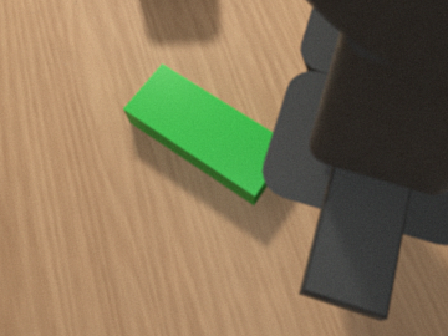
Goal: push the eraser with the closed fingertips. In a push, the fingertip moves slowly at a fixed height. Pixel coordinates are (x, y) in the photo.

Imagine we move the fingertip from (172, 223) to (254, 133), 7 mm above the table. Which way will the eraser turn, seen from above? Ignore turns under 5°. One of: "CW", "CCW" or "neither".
CCW
